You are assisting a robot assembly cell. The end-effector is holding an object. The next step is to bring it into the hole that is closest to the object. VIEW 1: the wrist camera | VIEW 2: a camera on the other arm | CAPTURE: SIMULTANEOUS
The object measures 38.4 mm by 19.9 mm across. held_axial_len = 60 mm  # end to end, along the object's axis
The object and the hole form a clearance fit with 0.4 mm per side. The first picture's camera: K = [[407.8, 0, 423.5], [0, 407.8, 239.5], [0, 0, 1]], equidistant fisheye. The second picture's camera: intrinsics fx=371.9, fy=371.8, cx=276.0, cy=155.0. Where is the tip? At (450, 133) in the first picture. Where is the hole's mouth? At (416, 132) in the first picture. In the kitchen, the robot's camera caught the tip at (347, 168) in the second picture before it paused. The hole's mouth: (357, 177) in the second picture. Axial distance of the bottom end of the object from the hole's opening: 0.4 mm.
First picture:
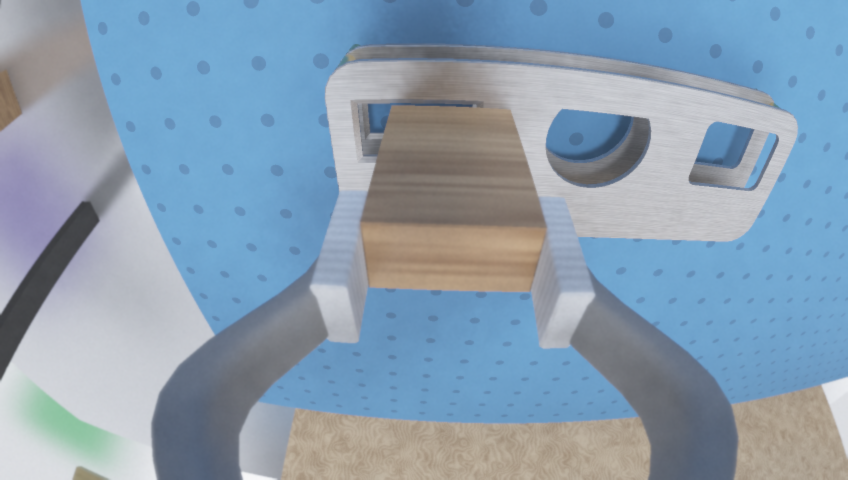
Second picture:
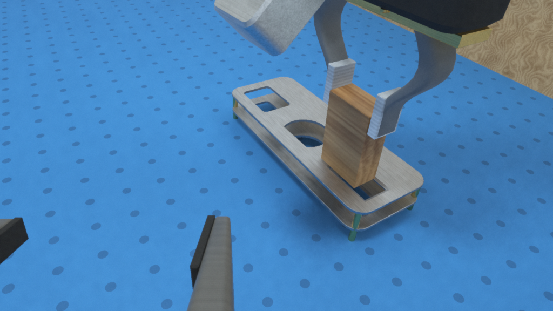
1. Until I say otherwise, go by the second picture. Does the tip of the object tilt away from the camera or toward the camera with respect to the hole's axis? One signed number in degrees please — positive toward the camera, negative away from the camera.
-1

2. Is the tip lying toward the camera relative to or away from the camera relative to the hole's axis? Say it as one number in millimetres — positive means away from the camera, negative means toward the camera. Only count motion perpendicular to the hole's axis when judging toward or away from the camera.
7.0

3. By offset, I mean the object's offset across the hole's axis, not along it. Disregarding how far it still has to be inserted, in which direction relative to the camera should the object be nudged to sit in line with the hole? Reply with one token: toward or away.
toward
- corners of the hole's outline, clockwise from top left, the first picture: (356, 105), (477, 106), (473, 159), (362, 158)
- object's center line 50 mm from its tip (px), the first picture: (451, 230)
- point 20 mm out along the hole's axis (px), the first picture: (413, 164)
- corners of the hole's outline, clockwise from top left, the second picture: (329, 166), (350, 158), (386, 188), (365, 199)
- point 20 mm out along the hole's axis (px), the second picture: (362, 156)
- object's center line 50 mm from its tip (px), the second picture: (357, 112)
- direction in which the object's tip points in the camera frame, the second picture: [-0.02, 0.77, 0.64]
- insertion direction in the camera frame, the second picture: [-0.05, 0.78, 0.63]
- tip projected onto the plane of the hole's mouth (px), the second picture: (346, 168)
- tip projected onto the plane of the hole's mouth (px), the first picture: (450, 132)
